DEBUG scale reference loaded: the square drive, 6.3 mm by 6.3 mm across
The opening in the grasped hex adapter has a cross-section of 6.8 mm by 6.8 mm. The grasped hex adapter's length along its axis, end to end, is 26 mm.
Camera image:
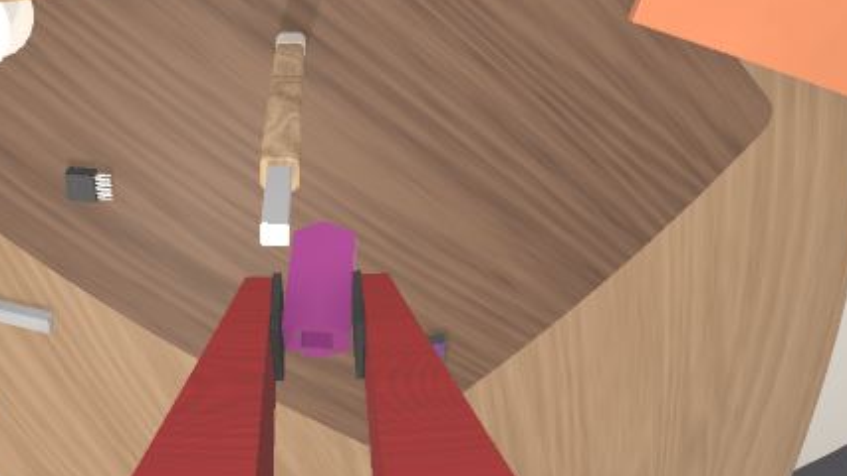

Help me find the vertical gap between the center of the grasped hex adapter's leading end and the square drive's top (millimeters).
3 mm
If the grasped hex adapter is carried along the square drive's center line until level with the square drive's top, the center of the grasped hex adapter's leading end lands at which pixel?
[325, 235]
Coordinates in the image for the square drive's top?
[274, 234]
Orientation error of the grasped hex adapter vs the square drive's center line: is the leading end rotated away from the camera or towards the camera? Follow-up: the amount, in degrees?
Towards, 15°
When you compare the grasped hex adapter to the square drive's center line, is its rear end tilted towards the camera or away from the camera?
Away
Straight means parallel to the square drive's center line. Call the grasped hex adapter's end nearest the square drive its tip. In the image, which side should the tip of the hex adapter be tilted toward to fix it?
Left
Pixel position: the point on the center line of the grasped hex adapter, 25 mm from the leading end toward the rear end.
[316, 335]
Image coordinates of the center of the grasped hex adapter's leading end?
[325, 241]
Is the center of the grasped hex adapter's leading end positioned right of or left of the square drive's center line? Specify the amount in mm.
Right, 12 mm
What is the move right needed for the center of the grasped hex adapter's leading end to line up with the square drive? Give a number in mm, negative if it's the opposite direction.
-12
